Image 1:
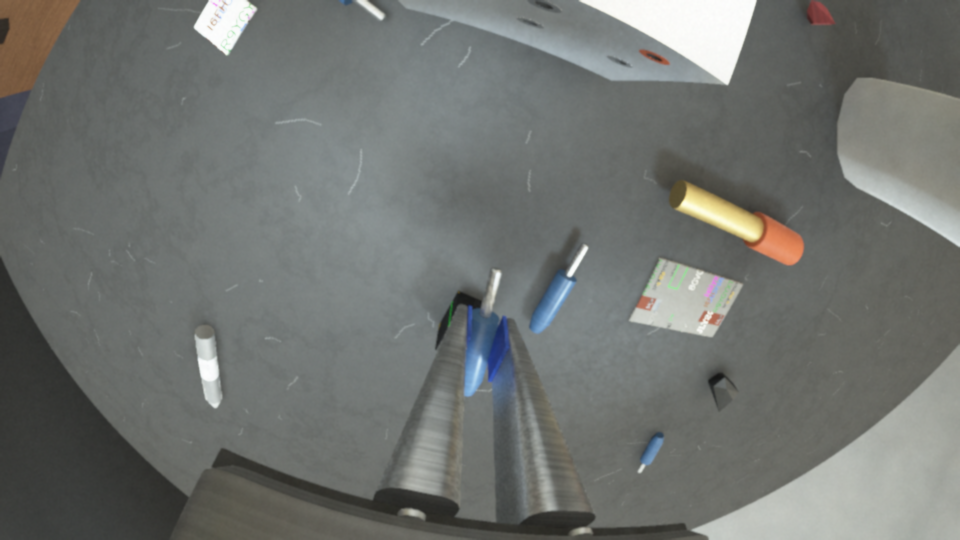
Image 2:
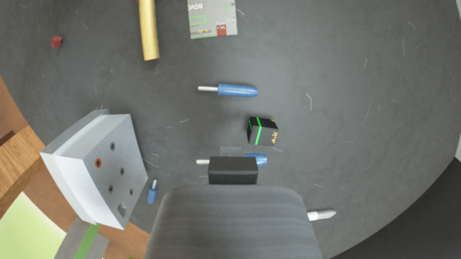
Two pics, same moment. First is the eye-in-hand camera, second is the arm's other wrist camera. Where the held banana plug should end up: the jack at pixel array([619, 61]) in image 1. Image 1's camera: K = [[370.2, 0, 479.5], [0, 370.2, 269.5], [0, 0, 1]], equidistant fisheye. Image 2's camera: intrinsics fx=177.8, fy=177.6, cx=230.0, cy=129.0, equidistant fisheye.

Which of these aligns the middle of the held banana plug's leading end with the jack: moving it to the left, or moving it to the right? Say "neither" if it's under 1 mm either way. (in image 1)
Right

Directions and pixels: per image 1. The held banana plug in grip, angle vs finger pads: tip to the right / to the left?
Left

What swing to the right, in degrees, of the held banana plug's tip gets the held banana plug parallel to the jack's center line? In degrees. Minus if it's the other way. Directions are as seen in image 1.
8

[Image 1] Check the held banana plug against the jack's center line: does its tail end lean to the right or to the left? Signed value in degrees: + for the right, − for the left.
8

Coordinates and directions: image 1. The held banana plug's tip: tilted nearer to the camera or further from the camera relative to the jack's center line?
Further
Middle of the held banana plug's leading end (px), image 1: (496, 268)
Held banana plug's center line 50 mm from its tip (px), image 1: (466, 385)
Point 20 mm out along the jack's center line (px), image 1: (595, 122)
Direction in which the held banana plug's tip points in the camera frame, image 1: [0.21, -0.90, -0.37]
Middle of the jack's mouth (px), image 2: (112, 146)
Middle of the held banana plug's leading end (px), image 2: (196, 161)
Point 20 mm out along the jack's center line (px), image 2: (131, 147)
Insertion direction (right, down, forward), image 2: [-1.00, -0.01, -0.01]
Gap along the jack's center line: 74.5 mm
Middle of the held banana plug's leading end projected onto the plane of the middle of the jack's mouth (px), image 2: (116, 157)
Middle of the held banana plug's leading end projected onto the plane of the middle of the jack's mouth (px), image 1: (586, 45)
